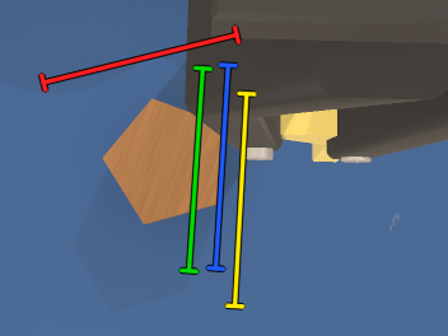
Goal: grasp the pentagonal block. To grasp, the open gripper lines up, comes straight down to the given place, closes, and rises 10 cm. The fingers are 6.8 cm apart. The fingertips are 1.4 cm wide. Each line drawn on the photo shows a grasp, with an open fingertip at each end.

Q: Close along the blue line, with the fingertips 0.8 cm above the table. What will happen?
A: It's held firmly, and lifts cleanly.
